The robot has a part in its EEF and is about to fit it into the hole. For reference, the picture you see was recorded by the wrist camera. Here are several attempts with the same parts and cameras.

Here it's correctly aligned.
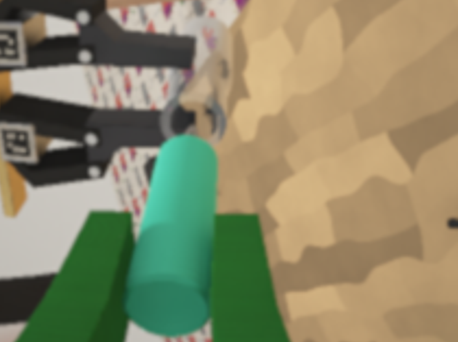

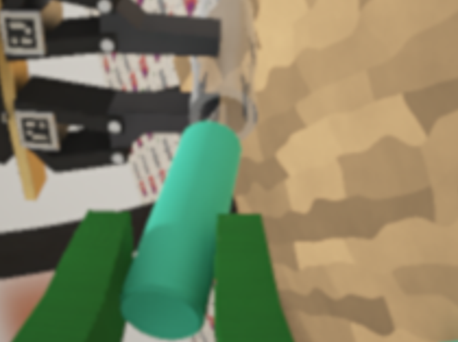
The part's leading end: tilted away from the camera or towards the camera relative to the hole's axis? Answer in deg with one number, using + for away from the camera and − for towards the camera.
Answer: 0
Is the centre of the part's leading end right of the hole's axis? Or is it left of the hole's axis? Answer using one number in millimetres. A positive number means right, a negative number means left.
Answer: 0
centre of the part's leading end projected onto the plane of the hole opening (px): x=223, y=105
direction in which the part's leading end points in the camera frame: [0.14, -0.39, 0.91]
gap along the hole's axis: 1 mm
